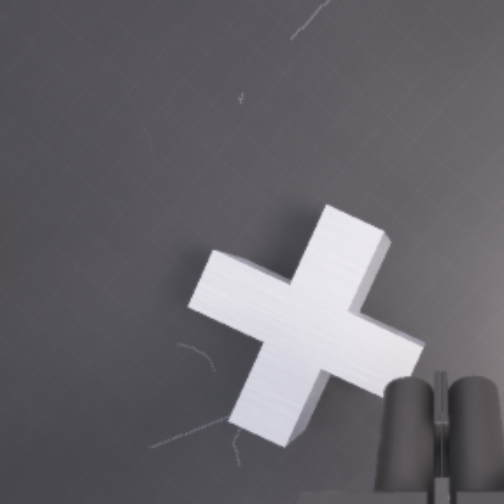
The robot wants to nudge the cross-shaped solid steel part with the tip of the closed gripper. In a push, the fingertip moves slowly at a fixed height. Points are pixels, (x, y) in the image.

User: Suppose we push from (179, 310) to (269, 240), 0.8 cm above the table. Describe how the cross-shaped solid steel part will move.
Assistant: It slides, and turns clockwise by about 40° (seen from above).
